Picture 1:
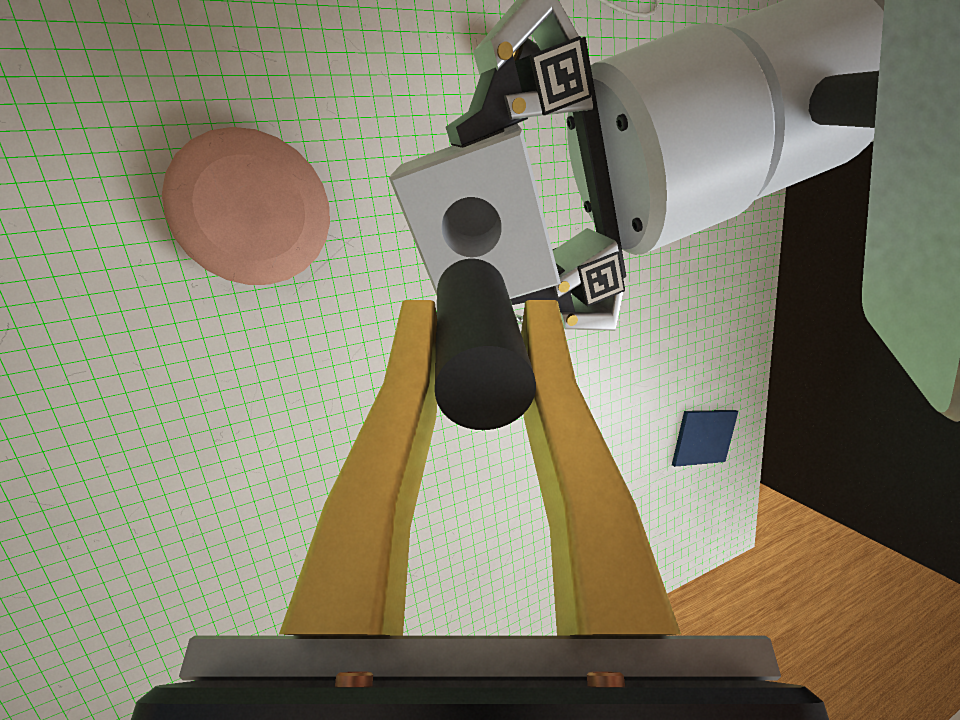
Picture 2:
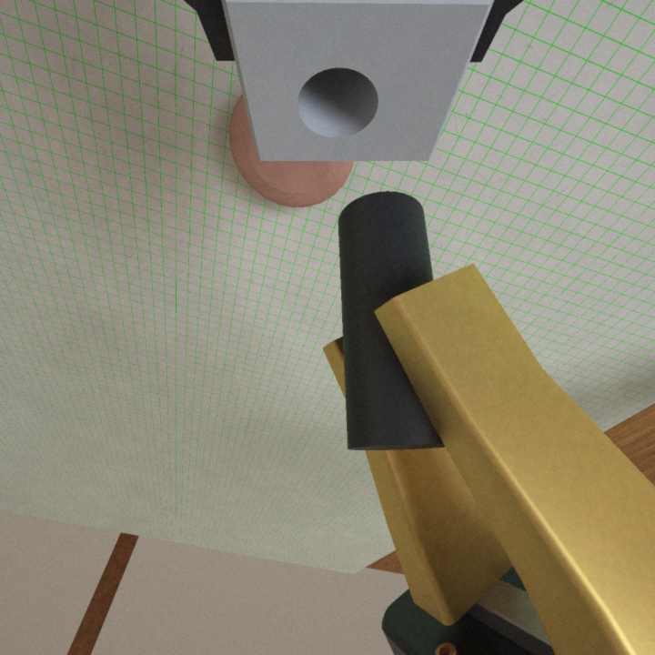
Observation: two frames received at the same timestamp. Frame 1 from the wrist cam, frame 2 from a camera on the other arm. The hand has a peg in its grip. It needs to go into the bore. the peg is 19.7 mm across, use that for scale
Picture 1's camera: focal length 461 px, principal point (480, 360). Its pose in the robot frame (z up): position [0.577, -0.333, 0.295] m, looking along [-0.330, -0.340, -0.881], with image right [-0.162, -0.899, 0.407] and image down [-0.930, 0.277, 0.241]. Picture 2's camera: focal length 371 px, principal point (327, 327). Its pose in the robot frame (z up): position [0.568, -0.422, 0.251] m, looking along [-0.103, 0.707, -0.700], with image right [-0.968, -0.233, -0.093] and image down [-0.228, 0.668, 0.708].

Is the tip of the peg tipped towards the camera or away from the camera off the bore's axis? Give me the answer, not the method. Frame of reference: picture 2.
away
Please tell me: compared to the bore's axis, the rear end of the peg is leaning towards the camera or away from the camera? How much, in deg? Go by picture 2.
4° towards
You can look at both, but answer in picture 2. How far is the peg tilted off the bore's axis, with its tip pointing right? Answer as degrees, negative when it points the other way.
-1
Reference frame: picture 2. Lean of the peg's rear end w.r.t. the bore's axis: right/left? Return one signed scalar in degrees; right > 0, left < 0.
1
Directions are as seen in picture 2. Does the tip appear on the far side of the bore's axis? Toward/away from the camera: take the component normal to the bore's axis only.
yes
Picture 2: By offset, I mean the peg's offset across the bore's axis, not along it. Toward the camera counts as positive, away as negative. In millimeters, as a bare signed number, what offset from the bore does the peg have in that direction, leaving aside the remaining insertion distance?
-3.9
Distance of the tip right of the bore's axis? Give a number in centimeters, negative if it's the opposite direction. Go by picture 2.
0.89
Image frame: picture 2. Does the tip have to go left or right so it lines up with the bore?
left
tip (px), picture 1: (471, 291)
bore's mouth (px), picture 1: (471, 228)
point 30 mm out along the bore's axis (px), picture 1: (469, 258)
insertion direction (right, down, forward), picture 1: [0.00, -0.52, 0.85]
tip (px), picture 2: (380, 220)
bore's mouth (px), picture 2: (337, 106)
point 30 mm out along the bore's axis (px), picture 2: (340, 211)
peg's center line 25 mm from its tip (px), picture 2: (389, 320)
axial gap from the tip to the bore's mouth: 3.07 cm
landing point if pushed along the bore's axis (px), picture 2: (373, 115)
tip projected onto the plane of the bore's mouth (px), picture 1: (472, 256)
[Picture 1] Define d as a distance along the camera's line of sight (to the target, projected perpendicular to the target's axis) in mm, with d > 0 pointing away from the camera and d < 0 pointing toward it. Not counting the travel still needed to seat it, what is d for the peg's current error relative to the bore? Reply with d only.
9.7
